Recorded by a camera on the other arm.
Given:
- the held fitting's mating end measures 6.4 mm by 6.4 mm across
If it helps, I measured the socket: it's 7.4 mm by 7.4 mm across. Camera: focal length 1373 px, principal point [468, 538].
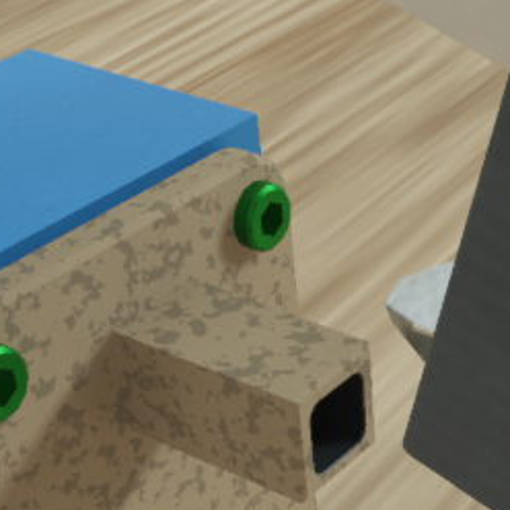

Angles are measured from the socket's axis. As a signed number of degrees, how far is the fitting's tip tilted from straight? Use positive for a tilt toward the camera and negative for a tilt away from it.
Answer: +5°
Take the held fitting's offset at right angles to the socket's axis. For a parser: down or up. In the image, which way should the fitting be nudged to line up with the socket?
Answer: down
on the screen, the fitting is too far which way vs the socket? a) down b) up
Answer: b
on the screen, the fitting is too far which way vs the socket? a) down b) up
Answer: b
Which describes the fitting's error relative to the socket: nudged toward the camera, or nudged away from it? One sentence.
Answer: It's nudged toward the camera.
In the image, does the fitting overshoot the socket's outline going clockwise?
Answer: No.
